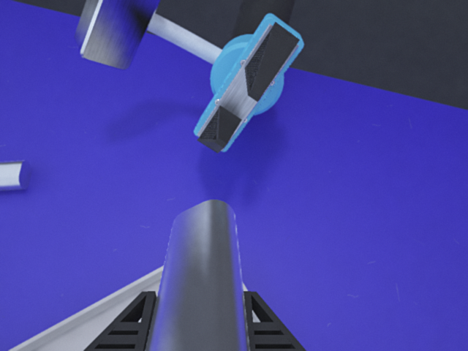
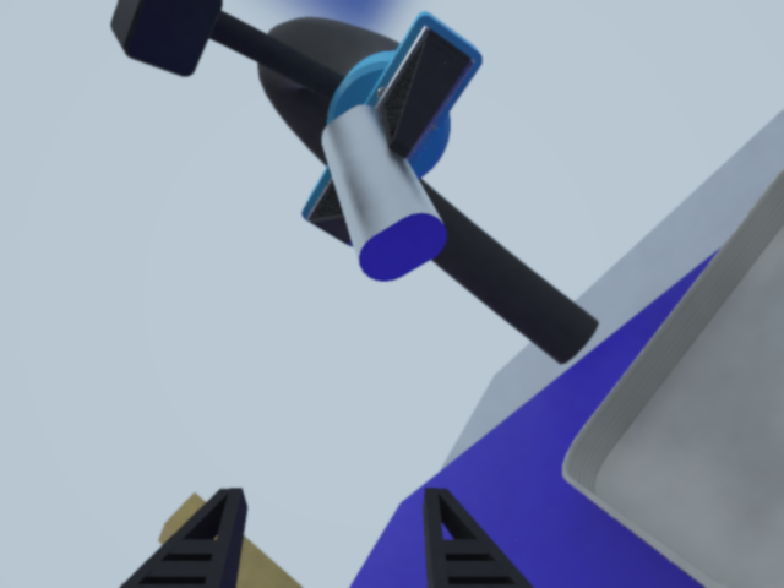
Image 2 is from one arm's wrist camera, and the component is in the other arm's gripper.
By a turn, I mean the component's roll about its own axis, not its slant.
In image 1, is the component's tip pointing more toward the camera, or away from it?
Away
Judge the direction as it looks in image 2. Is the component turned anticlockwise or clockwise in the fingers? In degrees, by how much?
Clockwise, 27 degrees
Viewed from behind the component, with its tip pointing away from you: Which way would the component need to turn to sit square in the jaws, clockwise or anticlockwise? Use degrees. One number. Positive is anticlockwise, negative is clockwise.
-27
